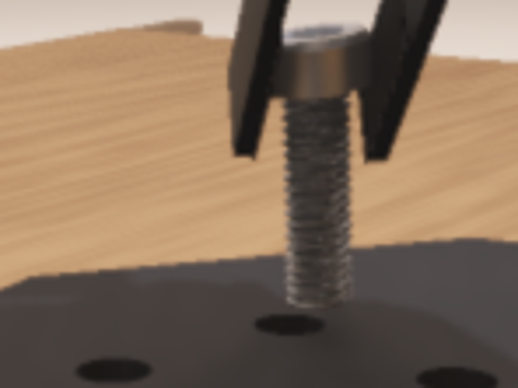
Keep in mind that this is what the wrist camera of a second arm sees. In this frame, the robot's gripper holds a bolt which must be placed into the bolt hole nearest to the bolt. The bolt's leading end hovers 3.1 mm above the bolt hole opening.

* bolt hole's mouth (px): (289, 324)
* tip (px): (319, 299)
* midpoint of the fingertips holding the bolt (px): (306, 118)
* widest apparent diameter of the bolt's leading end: 65 px
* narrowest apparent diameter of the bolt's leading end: 21 px
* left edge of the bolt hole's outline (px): (253, 323)
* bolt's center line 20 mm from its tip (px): (317, 183)
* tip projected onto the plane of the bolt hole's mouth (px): (318, 316)
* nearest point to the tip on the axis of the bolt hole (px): (290, 307)

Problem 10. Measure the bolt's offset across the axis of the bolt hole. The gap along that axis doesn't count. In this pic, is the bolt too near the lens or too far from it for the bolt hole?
Too far

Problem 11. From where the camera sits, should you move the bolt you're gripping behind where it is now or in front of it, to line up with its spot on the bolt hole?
In front

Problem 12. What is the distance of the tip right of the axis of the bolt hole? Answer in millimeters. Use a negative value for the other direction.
5.1

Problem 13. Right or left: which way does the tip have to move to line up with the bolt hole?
left

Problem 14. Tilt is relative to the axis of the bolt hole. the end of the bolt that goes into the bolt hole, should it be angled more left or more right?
left

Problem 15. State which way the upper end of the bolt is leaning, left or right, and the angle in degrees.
Left, 5.2 degrees
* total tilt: 5.7°
